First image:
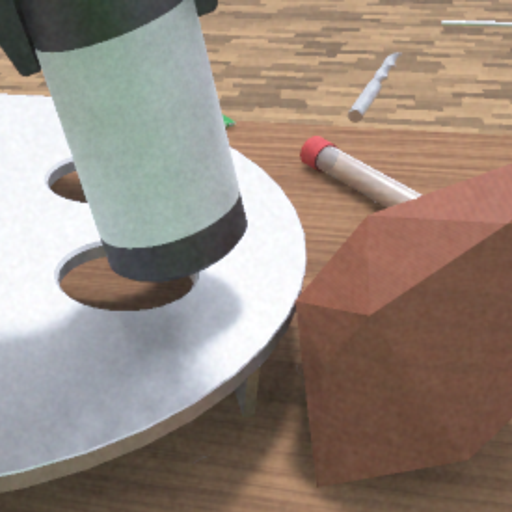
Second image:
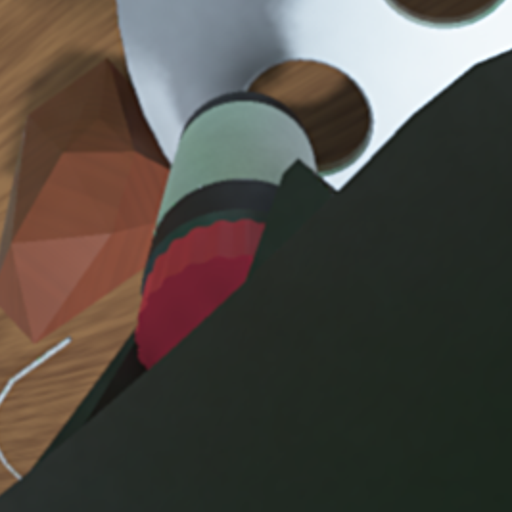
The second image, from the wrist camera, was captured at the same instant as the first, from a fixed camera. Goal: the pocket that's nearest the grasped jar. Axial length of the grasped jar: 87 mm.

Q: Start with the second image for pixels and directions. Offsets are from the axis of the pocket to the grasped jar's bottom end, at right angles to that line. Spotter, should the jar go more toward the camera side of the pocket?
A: Yes

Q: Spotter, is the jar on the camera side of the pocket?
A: No

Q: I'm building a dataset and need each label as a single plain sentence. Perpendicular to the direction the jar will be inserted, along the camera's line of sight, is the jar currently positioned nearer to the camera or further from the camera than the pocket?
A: It is positioned further from the camera.

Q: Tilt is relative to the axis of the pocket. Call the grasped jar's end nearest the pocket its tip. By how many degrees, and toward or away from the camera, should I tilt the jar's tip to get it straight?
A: 14.7 degrees, toward the camera.

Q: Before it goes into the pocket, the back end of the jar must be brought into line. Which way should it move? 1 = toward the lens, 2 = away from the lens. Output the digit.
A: 2

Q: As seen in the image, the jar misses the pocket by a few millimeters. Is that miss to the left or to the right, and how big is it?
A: To the left, 13 mm

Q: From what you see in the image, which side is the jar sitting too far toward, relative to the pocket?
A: The left

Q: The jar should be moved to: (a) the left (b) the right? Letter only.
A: b

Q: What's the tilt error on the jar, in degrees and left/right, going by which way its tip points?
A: 8.4° left
